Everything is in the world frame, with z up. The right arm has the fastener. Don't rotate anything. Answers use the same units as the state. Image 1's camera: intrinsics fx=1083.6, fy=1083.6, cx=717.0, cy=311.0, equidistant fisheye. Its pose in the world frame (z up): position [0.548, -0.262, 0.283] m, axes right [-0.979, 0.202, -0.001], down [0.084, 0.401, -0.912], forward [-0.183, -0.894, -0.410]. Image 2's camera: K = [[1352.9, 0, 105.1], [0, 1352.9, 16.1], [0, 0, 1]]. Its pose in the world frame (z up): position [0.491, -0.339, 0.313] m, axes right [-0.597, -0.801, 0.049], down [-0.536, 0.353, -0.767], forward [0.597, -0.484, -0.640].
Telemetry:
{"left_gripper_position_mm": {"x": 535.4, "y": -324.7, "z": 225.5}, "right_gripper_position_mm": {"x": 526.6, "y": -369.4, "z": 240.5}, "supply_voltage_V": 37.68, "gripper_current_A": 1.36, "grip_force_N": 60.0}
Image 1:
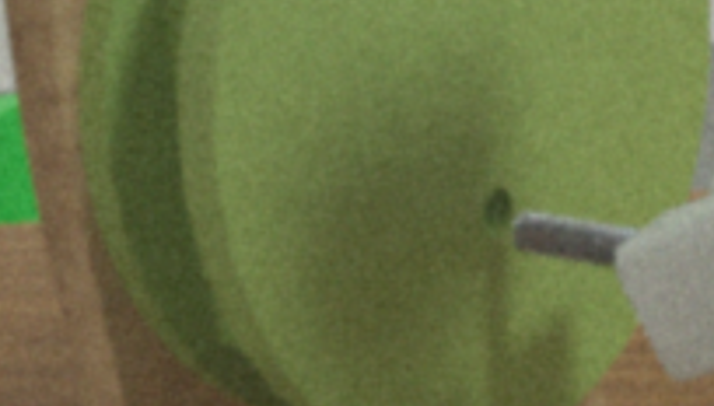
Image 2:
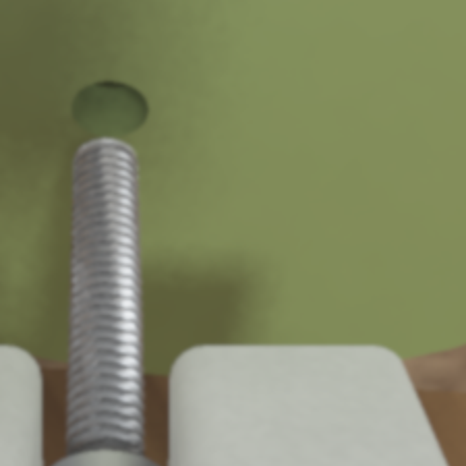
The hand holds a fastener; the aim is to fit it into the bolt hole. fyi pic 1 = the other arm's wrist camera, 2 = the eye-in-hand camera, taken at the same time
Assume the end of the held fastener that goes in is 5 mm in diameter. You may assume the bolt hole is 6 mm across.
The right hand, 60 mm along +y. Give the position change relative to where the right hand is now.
{"x": 0.0, "y": 60.0, "z": 0.0}
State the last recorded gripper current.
1.36 A
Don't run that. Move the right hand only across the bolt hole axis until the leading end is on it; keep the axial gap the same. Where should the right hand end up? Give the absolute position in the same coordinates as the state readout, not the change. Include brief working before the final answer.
Now at {"x": 526.6, "y": -369.4, "z": 240.5}
Move by {"x": -0.1, "y": -0.1, "z": 1.8}
x: 526.6 - 0.1 = 526.5
y: -369.4 - 0.1 = -369.5
z: 240.5 + 1.8 = 242.3
=> {"x": 526.5, "y": -369.5, "z": 242.3}
